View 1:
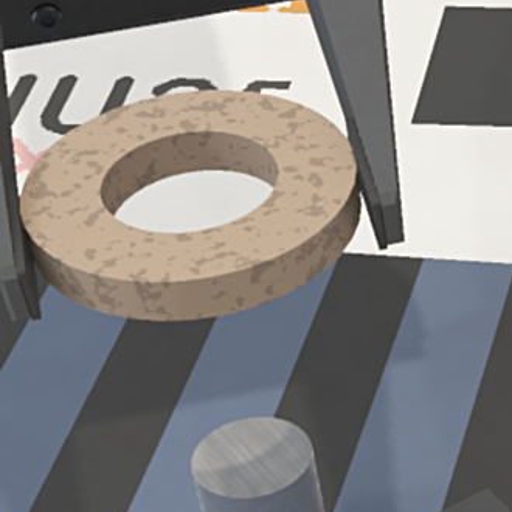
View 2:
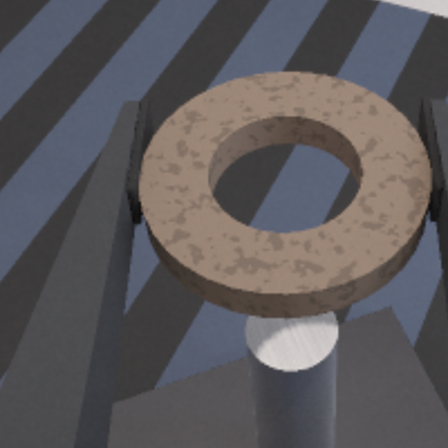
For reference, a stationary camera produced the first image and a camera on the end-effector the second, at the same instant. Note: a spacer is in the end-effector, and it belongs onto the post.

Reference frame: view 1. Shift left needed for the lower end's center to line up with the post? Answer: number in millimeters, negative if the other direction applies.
-0.1
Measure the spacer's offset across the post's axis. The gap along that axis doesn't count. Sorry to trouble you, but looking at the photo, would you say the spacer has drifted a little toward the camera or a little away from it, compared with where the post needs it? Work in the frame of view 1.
away
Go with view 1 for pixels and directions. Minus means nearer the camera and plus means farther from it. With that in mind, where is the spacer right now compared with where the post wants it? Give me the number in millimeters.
+2.0 mm
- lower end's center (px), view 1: (198, 220)
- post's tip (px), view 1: (251, 456)
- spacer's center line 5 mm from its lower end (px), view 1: (191, 189)
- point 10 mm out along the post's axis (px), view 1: (240, 405)
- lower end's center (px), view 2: (286, 198)
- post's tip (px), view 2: (291, 329)
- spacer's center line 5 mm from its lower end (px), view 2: (285, 177)
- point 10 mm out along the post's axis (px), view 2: (290, 299)
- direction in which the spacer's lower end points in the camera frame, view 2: [0.00, 0.67, 0.74]
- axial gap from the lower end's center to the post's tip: 41.4 mm
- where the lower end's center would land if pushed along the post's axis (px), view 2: (292, 338)
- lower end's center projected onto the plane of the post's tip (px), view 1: (249, 448)
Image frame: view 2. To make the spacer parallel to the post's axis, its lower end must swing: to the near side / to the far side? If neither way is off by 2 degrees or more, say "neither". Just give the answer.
neither
